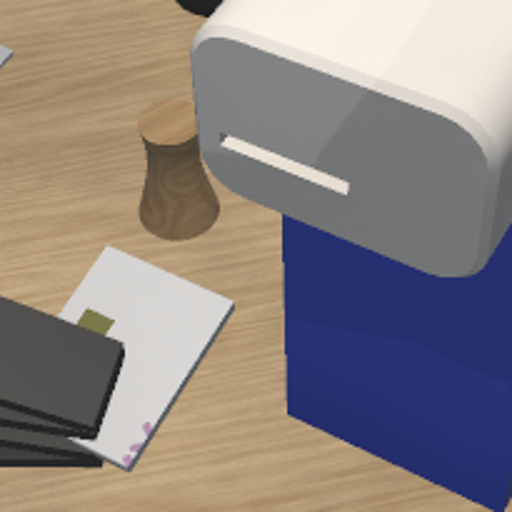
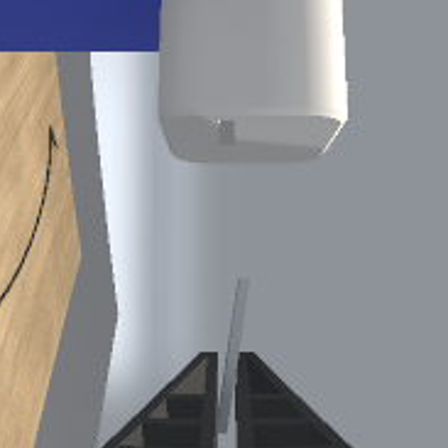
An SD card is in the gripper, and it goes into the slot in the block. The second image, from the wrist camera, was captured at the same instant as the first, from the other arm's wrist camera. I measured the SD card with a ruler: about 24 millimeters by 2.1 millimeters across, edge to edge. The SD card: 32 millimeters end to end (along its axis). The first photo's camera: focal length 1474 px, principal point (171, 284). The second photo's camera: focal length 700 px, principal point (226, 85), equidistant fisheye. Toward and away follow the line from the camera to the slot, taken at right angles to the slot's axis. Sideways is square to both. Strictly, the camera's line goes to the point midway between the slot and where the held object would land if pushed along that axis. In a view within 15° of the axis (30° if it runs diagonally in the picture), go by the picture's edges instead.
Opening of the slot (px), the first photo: (282, 163)
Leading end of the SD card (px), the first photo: (170, 275)
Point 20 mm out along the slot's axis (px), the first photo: (223, 241)
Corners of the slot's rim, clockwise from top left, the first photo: (219, 132), (348, 182), (347, 195), (220, 145)
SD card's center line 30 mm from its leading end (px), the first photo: (69, 426)
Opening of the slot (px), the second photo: (226, 134)
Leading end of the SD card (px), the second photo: (243, 278)
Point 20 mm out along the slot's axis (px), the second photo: (226, 222)
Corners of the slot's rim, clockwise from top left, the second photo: (218, 120), (234, 120), (233, 145), (219, 145)
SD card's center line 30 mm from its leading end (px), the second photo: (223, 414)
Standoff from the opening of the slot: 33 mm
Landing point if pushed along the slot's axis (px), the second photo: (242, 131)
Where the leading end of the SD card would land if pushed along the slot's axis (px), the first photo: (271, 144)
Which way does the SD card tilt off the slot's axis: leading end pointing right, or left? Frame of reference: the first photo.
Left
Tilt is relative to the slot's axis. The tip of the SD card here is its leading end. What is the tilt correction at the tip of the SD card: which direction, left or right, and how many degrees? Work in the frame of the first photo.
Right, 3°
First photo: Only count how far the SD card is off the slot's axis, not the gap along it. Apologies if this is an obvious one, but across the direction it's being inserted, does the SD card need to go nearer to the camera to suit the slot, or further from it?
further
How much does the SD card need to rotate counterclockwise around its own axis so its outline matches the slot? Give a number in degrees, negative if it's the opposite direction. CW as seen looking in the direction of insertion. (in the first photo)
0
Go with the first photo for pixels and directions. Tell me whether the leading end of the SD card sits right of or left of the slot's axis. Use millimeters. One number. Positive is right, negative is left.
-4
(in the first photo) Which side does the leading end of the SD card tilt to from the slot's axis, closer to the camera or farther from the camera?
Closer
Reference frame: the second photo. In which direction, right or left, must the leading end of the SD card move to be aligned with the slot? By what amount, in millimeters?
Left, 4 mm
